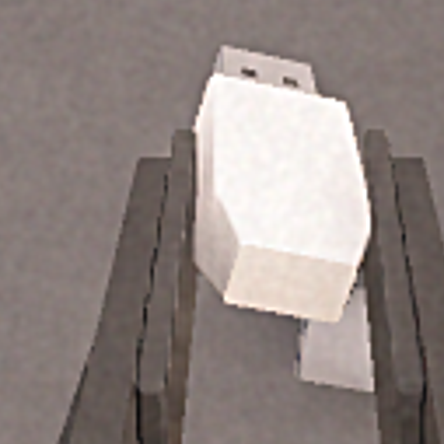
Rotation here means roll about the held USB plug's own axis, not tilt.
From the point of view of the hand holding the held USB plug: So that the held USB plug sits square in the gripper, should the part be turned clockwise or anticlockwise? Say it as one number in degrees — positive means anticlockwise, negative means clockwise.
16
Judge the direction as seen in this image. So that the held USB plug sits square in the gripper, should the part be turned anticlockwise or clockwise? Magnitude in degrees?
16 deg anticlockwise
